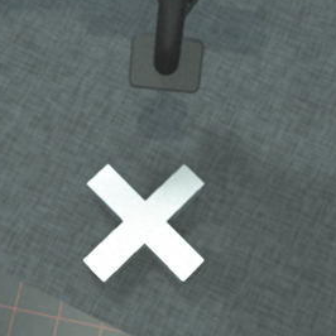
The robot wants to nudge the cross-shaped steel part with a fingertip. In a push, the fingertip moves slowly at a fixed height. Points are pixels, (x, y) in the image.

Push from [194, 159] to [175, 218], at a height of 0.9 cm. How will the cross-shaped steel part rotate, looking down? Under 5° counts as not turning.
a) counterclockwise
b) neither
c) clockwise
c
